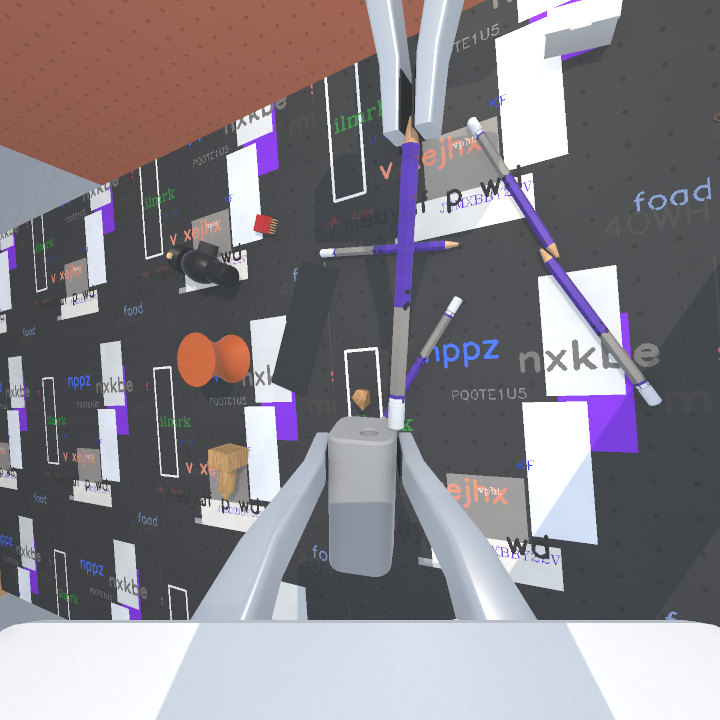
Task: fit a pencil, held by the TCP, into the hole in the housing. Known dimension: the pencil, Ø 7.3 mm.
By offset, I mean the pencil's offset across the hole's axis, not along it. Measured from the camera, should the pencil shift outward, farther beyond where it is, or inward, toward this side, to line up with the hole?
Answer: Inward

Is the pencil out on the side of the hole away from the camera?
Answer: Yes

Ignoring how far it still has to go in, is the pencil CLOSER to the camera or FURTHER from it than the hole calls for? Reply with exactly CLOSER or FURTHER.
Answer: FURTHER

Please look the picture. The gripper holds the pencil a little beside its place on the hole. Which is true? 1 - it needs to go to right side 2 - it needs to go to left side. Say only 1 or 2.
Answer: 2

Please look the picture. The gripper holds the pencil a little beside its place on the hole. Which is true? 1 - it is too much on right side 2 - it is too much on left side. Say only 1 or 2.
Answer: 1
